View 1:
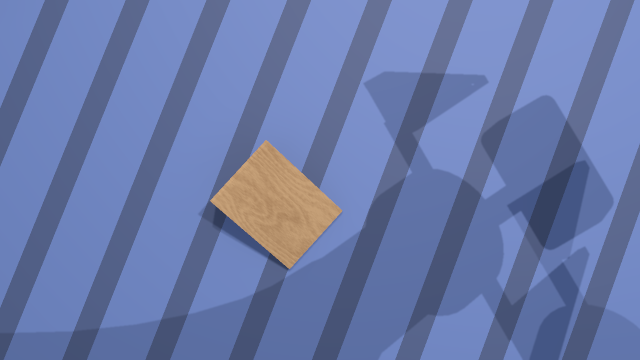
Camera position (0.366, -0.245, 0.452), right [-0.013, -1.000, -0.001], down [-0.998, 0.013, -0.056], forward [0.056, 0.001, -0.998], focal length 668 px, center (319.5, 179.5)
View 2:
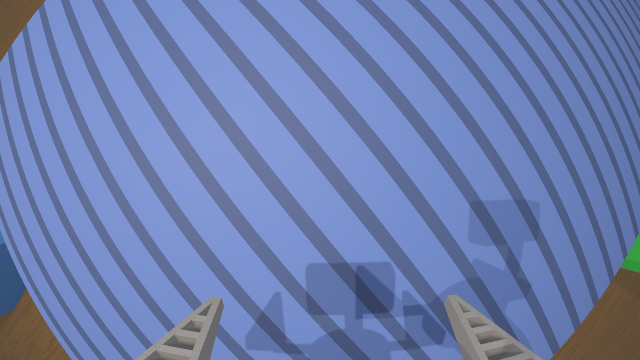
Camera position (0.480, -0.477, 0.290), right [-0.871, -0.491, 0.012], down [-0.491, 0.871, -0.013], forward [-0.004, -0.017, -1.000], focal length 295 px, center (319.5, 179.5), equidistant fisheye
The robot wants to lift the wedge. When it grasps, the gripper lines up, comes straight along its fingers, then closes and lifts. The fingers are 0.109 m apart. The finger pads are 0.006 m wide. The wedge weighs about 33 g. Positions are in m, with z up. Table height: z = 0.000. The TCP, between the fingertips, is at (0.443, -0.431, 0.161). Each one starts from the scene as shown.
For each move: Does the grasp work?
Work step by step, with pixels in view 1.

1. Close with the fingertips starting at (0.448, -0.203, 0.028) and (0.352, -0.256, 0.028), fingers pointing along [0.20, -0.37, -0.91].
Open fingertips: (254, 90) and (339, 238)
Their height above the table: 0.028 m
Way in: clear.
Between the pads: nothing. They close 0.005 m to the side of it.
Answer: No

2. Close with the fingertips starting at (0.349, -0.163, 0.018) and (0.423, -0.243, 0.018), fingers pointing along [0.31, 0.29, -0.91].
Open fingertips: (194, 245) and (317, 130)
Their height above the table: 0.018 m
Way in: clear.
The fingers overlap it by 0.005 m from their tips.
Width at the pads: 0.053 m
Once gripped, the pads press on it about 5° from head-on.
Weight: about 33 g
Center of mass: (268, 196)
The pads can hold that.
Answer: Yes

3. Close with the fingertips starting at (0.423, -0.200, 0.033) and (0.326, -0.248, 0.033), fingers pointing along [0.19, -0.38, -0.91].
Open fingertips: (248, 127) and (327, 282)
Their height above the table: 0.033 m
Way in: clear.
Between the pads: nothing. They close 0.005 m short of it.
Answer: No

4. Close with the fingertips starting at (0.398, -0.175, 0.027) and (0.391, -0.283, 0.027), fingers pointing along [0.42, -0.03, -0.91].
Open fingertips: (210, 168) and (381, 177)
Their height above the table: 0.027 m
Way in: clear.
The fingers overlap it by 0.001 m from their tips.
They meet a corner or a slope.
That's too steep for friction to hold.
Answer: No

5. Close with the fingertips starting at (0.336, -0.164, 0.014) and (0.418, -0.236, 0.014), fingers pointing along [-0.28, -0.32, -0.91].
Open fingertips: (198, 265) and (306, 138)
Their height above the table: 0.014 m
Way in: clear.
The fingers overlap it by 0.012 m from their tips.
Width at the pads: 0.053 m
Once gripped, the pads press on it head-on.
Weight: about 33 g
Center of mass: (268, 196)
The pads can hold that.
Answer: Yes
